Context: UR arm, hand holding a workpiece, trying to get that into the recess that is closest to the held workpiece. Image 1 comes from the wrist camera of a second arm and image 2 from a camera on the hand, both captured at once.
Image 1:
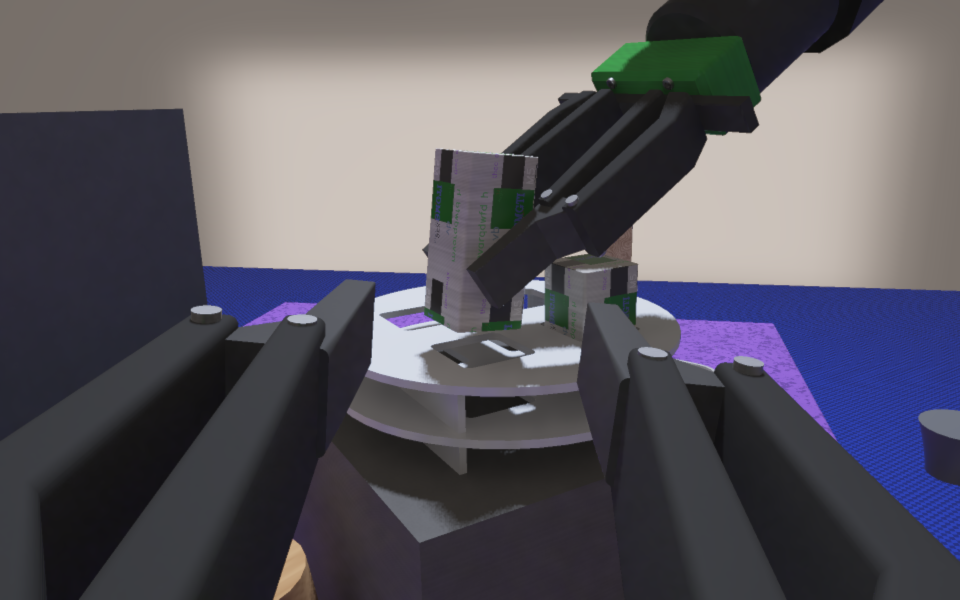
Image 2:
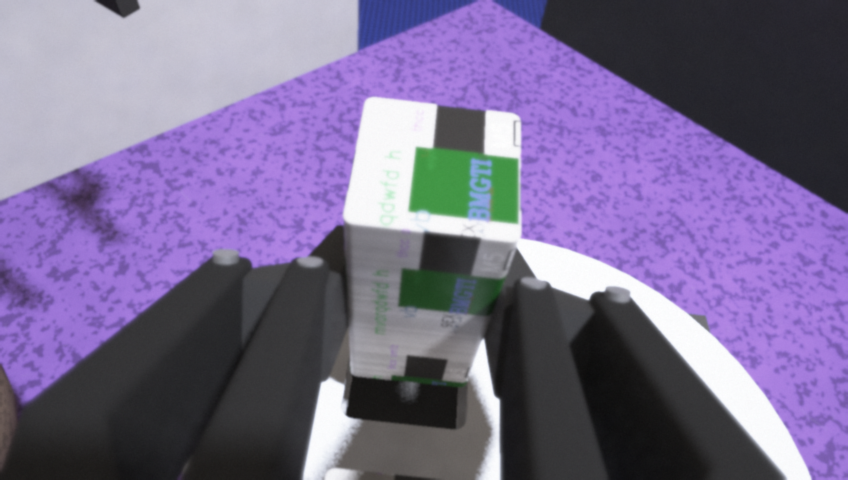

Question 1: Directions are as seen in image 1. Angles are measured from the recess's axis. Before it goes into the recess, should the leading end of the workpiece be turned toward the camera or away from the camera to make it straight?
away

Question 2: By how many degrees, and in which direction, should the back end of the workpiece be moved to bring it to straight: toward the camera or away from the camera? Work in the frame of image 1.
3.2°, toward the camera

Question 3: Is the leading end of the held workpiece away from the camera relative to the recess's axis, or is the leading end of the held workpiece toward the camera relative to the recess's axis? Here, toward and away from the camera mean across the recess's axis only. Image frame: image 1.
Toward

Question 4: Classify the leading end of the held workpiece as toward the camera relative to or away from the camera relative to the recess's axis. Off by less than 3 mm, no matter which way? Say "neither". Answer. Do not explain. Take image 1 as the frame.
neither

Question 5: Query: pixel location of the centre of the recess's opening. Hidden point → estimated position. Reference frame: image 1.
(482, 349)

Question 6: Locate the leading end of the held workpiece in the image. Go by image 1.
(471, 321)

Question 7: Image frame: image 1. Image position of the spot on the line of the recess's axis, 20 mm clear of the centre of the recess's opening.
(481, 301)

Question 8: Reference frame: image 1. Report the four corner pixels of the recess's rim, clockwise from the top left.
(427, 345), (495, 331), (538, 352), (466, 369)

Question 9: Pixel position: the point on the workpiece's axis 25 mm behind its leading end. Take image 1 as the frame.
(477, 259)

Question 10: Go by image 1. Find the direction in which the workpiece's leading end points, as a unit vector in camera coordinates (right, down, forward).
[-0.08, 0.97, 0.21]

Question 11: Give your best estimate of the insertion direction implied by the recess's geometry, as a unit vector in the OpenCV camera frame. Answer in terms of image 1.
[0.02, 0.96, 0.27]

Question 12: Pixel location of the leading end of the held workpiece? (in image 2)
(413, 328)

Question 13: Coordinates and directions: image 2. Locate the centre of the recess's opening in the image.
(408, 367)

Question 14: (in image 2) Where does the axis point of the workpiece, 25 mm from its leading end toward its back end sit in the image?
(420, 280)

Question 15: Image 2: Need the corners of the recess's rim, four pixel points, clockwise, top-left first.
(356, 310), (469, 323), (466, 431), (338, 417)

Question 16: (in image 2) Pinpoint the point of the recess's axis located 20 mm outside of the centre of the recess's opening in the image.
(414, 326)

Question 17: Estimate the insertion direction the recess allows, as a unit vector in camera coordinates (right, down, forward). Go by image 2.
[-0.09, 0.65, 0.76]

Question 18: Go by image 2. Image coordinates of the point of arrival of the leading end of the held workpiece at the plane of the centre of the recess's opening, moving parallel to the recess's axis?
(410, 353)

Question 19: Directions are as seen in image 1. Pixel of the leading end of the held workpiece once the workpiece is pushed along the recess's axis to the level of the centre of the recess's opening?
(472, 351)

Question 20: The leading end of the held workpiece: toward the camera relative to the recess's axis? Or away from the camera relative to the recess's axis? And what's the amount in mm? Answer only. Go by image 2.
4.4 mm away

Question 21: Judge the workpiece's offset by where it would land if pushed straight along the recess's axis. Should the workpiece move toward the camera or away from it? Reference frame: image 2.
toward
